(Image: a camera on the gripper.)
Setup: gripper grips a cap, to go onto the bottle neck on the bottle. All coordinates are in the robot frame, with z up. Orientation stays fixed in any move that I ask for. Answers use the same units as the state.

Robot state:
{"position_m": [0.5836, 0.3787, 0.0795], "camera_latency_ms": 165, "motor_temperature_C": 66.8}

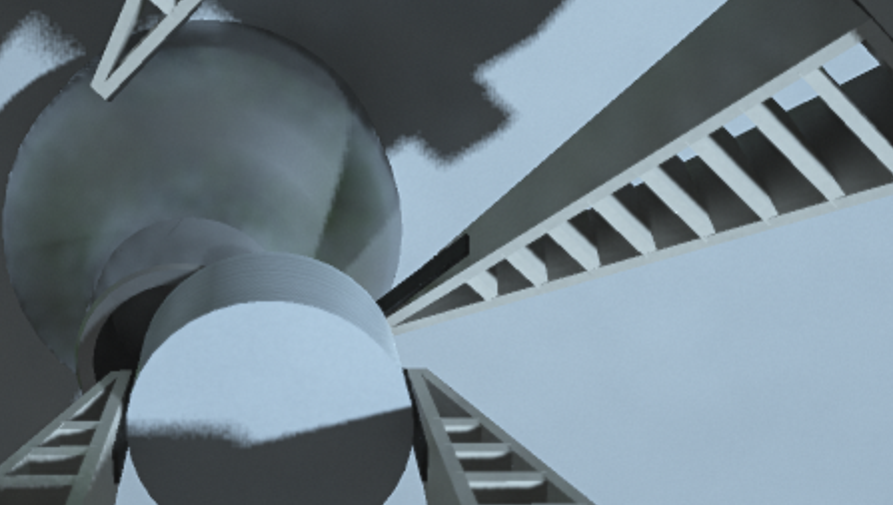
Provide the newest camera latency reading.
165 ms

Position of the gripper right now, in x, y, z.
[0.5836, 0.3787, 0.0795]

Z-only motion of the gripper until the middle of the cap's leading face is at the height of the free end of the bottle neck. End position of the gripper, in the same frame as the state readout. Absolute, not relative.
[0.5836, 0.3787, 0.0794]
